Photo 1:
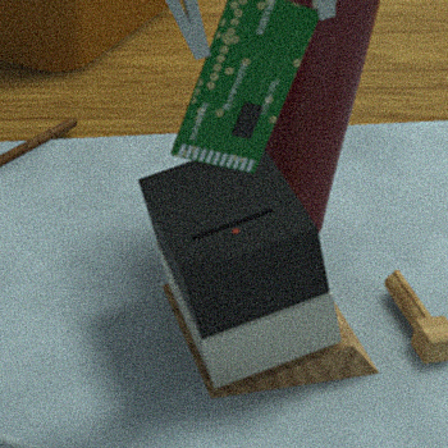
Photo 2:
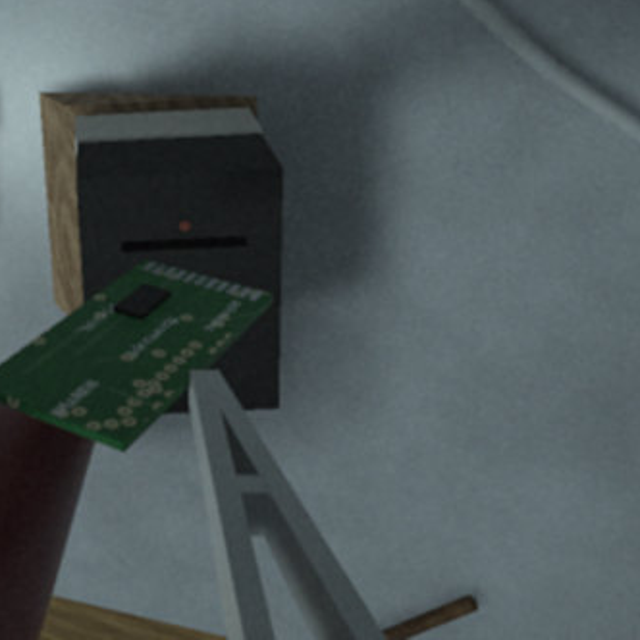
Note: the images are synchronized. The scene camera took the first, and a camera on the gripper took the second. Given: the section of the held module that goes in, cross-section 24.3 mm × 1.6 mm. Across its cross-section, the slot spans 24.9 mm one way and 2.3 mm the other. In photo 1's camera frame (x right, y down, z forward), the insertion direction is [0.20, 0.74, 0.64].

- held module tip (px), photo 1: (212,163)
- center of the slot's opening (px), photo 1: (231,224)
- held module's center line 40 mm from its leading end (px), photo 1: (266,26)
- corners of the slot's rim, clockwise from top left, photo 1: (189,237), (271,207), (273,212), (191,241)
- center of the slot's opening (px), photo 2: (185,244)
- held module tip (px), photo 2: (207,280)
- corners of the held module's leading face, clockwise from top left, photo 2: (145,259), (274,293), (273,302), (145,267)
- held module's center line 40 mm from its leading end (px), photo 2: (75,390)
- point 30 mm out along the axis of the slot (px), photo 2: (203,315)
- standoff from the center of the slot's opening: 23.8 mm
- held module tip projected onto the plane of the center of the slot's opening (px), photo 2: (192,227)
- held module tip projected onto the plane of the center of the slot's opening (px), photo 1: (230,232)

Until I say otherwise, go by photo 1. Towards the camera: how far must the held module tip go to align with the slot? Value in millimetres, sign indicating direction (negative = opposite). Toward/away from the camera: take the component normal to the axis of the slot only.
-3.6

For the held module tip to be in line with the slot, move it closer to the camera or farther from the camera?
farther

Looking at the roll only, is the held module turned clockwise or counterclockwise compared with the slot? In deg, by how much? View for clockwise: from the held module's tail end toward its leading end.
clockwise, 3°

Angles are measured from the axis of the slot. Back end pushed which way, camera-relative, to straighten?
Toward the camera.

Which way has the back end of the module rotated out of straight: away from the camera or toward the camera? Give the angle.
Away from the camera, 5°

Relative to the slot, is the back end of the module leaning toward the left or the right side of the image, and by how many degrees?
Toward the right side, 33 degrees
